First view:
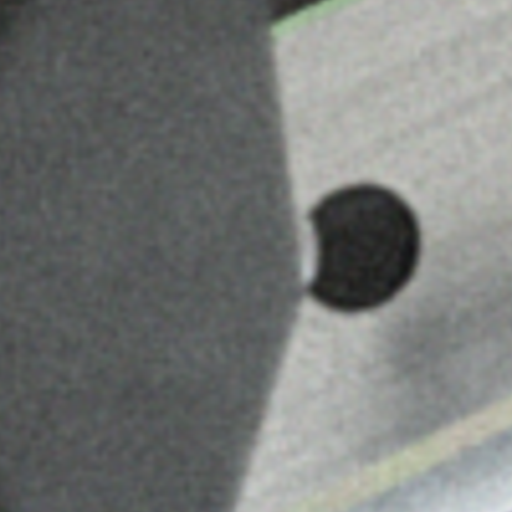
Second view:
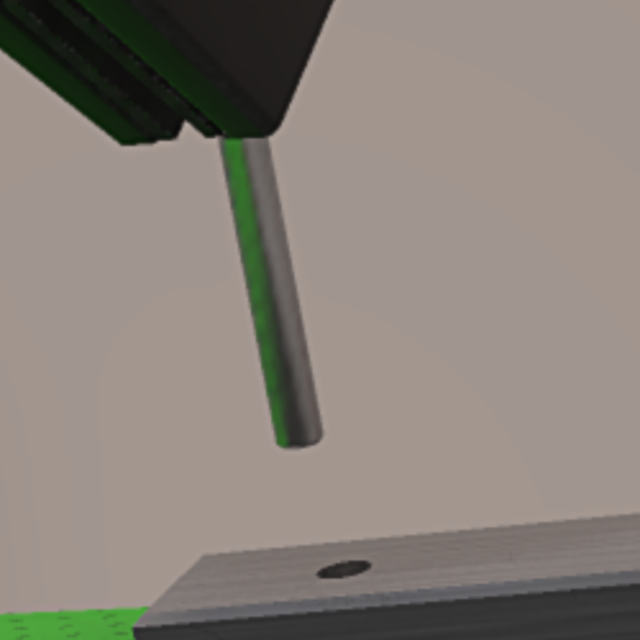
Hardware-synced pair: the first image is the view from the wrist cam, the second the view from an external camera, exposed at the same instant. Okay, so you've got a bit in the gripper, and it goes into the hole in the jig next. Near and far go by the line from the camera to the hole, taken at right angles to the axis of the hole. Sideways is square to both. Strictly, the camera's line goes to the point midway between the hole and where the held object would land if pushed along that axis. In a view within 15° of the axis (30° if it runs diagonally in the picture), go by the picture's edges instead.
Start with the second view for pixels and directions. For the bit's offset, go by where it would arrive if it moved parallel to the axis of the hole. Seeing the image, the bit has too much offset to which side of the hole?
The left
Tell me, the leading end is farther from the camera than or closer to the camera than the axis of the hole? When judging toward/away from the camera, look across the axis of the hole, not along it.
Closer
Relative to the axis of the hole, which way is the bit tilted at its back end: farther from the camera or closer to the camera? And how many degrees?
0 degrees
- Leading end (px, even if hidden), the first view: (258, 259)
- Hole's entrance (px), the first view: (357, 247)
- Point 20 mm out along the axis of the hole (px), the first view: (216, 164)
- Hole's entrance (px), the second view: (344, 569)
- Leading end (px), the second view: (301, 443)
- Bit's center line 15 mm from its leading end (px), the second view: (270, 285)
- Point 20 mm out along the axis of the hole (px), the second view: (305, 363)
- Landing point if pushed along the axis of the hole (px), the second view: (326, 577)
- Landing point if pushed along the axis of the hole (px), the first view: (346, 305)
